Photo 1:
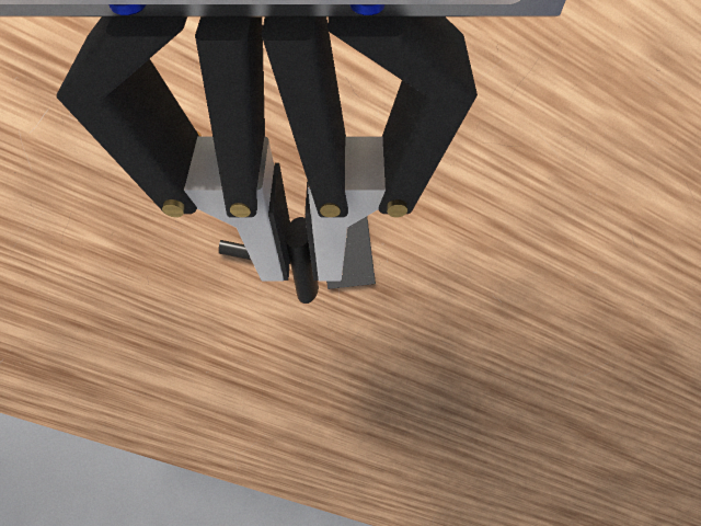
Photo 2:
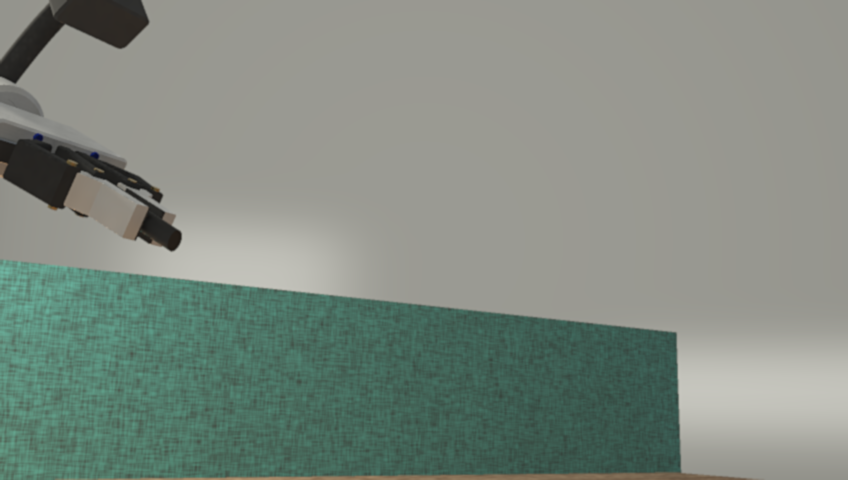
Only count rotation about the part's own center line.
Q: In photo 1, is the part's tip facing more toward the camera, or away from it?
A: away
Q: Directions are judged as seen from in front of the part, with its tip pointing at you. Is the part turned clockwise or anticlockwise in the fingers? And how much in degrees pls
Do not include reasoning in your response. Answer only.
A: anticlockwise, 8°
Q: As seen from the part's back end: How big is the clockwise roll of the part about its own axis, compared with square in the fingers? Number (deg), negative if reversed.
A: 8
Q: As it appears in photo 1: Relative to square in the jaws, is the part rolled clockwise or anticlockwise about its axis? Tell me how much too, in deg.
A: clockwise, 8°
